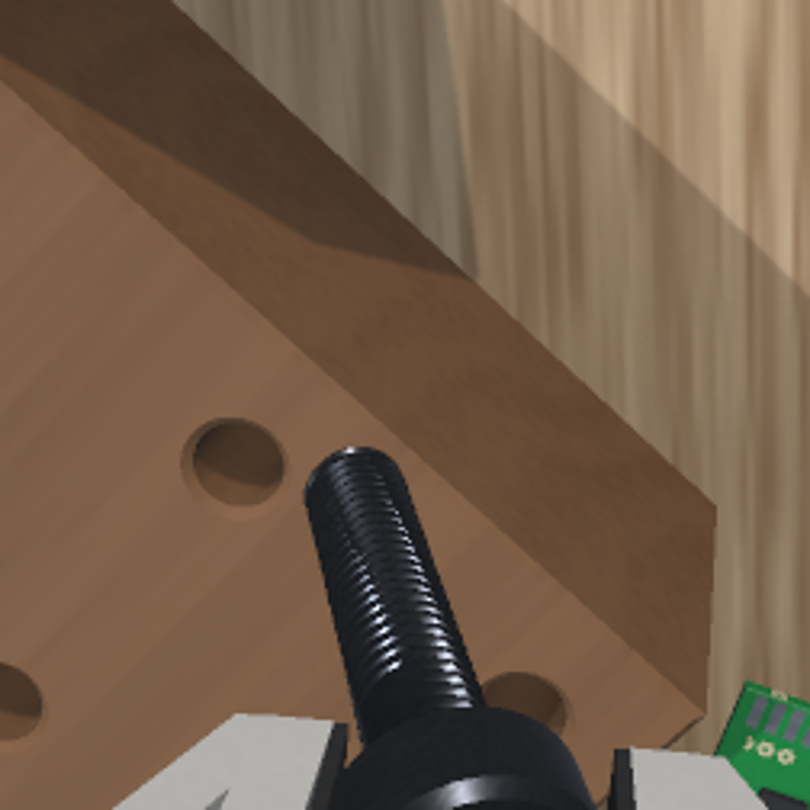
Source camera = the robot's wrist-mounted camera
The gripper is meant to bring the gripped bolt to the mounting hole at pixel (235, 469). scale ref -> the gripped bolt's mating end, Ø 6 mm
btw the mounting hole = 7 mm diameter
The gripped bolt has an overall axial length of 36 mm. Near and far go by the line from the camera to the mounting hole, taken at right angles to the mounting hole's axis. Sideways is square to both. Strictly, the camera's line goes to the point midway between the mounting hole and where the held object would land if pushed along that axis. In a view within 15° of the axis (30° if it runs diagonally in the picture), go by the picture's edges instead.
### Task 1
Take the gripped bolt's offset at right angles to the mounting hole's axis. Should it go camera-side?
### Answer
No.

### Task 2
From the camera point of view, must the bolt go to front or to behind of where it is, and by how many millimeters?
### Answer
To behind, 17.5 mm

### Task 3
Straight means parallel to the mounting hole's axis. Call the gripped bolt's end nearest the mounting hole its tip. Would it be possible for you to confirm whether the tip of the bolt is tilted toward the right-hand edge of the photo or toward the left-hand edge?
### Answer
It is tilted toward the left-hand edge.

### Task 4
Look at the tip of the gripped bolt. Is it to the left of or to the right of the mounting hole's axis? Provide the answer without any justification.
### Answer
Right

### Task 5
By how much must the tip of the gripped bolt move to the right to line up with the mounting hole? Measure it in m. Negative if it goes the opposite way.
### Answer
-0.0074
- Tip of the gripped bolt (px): (354, 490)
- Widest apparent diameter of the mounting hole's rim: 94 px
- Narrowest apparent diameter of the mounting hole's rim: 83 px
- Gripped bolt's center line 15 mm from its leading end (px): (394, 624)
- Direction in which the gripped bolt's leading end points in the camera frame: [-0.30, -0.29, 0.91]
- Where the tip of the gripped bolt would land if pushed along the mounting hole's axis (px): (434, 334)
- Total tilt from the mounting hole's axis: 20°
